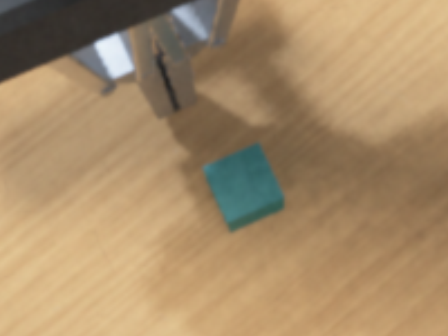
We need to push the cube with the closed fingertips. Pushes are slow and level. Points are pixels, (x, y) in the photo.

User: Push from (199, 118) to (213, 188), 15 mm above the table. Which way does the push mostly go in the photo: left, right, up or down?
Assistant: down

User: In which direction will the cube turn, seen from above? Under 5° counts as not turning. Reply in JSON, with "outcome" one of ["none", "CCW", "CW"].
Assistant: {"outcome": "CCW"}
